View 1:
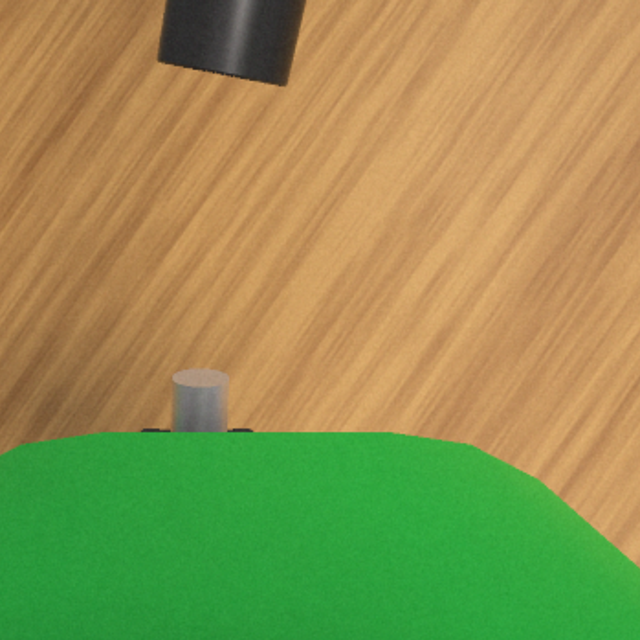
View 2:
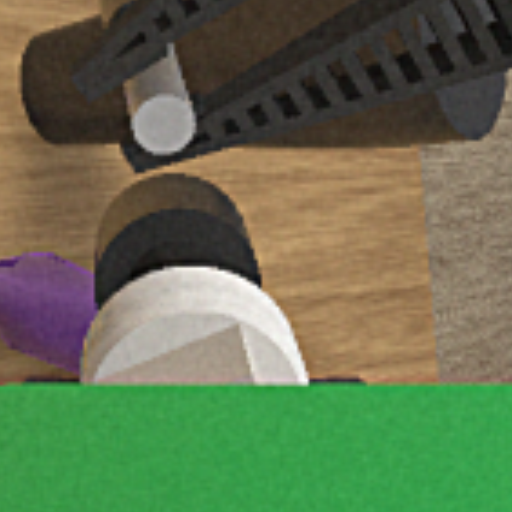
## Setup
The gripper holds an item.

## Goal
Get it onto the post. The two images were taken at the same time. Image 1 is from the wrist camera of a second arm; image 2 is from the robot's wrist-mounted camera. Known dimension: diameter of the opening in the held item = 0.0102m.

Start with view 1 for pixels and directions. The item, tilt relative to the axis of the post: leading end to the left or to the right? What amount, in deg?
10° left

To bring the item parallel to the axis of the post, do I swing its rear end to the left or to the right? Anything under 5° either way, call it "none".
left

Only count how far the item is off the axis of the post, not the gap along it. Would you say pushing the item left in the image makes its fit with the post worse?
No

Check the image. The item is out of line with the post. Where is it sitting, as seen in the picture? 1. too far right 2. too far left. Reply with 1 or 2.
1

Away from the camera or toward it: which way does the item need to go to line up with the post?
toward

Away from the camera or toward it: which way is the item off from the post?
away

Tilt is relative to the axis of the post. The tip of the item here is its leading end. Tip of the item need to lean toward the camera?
Yes

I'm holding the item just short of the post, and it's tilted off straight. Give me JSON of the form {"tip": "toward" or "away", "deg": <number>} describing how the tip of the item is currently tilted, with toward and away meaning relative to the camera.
{"tip": "away", "deg": 2}
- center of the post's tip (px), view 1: x=200, y=377
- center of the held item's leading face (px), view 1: x=221, y=74
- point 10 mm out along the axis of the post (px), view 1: x=201, y=317
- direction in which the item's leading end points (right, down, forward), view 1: [-0.17, 0.89, 0.43]
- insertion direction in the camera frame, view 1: [0.01, 0.92, 0.40]
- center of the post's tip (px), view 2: x=164, y=124
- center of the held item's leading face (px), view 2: x=171, y=246
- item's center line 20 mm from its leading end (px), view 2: x=178, y=293
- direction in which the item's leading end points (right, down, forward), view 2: [0.01, -0.33, 0.94]
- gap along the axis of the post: 45.0 mm
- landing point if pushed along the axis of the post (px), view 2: x=143, y=120
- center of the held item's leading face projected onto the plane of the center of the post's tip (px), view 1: x=214, y=372

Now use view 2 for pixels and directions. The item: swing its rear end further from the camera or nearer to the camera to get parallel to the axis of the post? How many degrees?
10° further
